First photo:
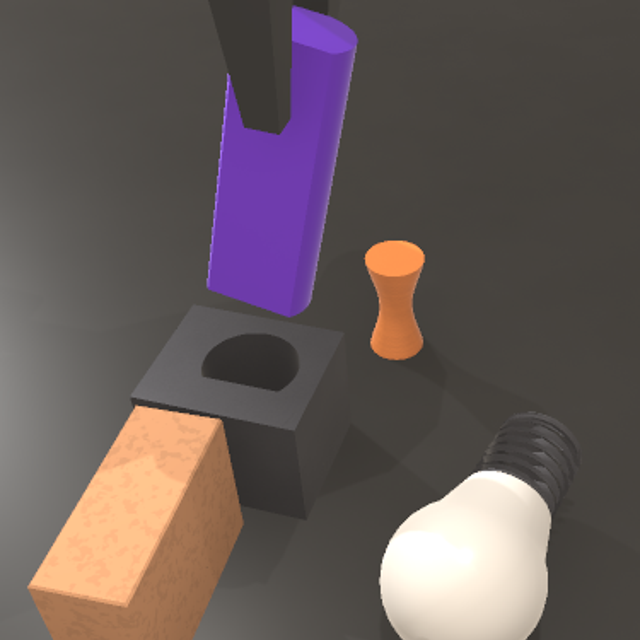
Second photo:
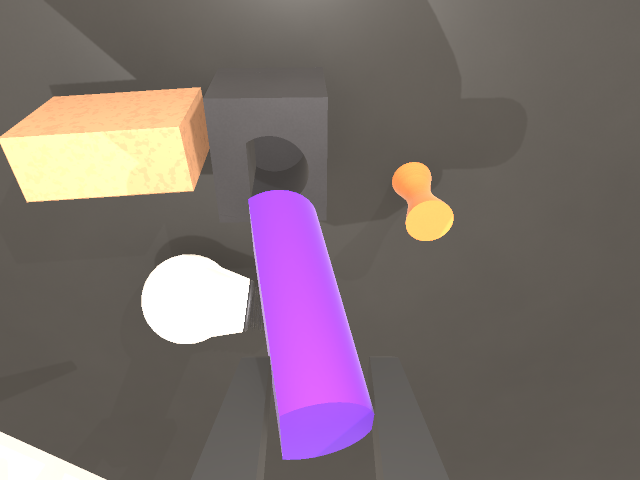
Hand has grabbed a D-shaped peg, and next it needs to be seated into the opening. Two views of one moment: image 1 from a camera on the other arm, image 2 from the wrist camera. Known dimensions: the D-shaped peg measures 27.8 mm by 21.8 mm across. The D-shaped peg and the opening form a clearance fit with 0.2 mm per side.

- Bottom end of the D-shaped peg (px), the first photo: (260, 288)
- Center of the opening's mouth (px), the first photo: (250, 365)
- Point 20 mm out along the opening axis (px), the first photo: (241, 311)
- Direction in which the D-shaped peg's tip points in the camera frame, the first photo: [-0.22, 0.75, 0.63]
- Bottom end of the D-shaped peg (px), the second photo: (275, 223)
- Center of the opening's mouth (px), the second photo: (270, 172)
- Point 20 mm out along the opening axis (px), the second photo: (267, 198)
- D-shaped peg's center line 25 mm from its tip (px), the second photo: (286, 281)
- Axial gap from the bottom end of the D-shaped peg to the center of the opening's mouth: 27.0 mm
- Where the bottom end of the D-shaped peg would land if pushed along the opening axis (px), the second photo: (277, 185)
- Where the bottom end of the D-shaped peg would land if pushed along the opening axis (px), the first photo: (271, 363)
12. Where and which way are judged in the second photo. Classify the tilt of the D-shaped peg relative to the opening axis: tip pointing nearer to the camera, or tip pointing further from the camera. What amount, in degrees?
Nearer, 10°
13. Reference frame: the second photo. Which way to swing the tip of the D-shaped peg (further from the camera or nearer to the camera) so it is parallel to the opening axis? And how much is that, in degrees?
Further, 10°
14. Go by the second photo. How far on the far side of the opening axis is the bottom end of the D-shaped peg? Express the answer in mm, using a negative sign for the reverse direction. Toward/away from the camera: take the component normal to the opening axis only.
4.9
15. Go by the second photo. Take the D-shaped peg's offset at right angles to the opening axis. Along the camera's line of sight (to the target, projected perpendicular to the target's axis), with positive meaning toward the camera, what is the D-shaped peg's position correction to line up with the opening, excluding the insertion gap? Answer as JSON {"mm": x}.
{"mm": 4.9}
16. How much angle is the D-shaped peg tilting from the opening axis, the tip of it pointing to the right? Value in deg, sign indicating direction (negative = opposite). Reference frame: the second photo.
-10
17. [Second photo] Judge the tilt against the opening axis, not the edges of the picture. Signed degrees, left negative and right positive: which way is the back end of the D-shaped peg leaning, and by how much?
+10°
